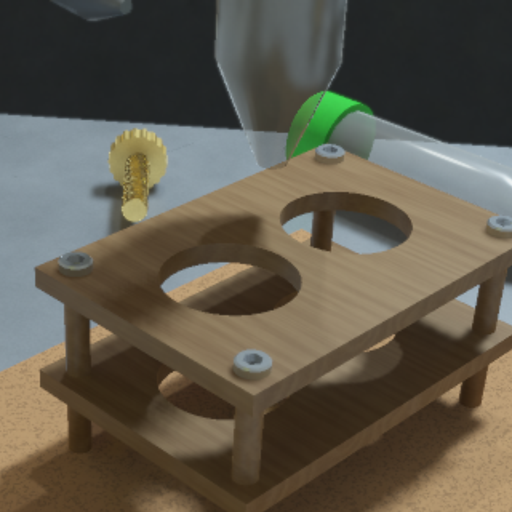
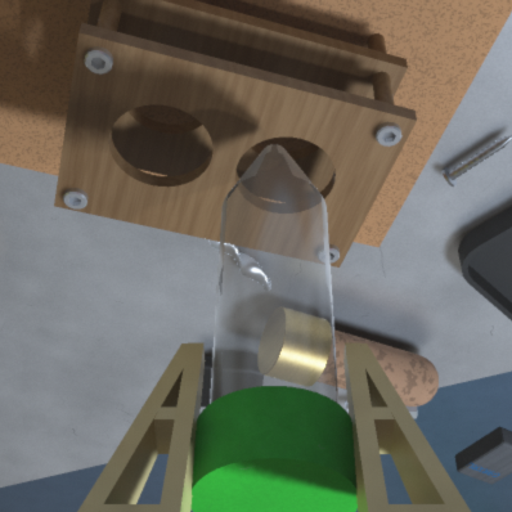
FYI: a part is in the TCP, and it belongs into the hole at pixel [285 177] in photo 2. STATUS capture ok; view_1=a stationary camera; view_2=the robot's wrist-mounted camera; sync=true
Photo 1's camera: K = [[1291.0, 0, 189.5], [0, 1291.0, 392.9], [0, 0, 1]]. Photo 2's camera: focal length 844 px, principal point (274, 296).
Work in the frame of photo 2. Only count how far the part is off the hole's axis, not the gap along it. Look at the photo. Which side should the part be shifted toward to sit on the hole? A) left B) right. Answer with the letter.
B
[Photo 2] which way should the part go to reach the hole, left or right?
right
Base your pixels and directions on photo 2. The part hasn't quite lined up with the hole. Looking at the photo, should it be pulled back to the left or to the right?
It should be pulled back to the right.
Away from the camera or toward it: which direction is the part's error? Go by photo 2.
Toward the camera.
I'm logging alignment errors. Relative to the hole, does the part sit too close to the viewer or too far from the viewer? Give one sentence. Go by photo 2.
It sits too close to the viewer.
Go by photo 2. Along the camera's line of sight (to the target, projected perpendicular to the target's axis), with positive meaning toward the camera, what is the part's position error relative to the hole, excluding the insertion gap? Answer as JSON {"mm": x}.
{"mm": 16.0}
